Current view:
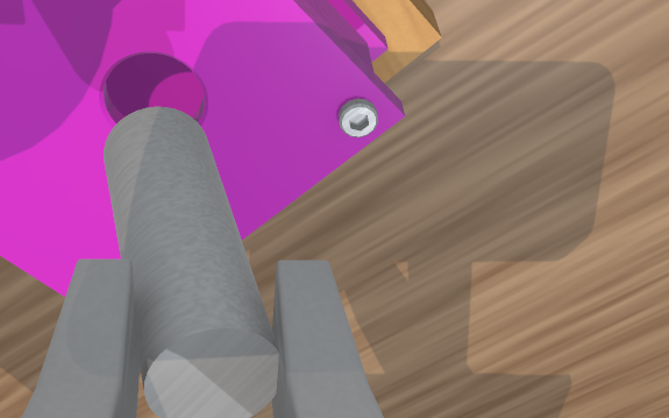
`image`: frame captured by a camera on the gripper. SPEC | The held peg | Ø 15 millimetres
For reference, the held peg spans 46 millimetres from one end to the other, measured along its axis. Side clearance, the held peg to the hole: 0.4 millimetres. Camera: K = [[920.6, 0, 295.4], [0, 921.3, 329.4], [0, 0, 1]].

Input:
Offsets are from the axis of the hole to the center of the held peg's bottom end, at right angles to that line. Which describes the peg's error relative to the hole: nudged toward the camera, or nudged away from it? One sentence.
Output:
It's nudged toward the camera.

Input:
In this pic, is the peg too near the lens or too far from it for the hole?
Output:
Too near

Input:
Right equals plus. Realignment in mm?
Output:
-1 mm

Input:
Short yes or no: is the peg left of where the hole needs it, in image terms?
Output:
No

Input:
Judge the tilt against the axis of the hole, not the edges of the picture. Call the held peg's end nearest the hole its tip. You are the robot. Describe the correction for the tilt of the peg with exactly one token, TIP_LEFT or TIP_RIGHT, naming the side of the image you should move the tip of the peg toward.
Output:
TIP_RIGHT

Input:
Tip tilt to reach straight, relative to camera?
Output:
5.0° toward the camera.

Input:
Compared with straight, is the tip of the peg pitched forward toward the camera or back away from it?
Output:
The tip is pitched back away from the camera.
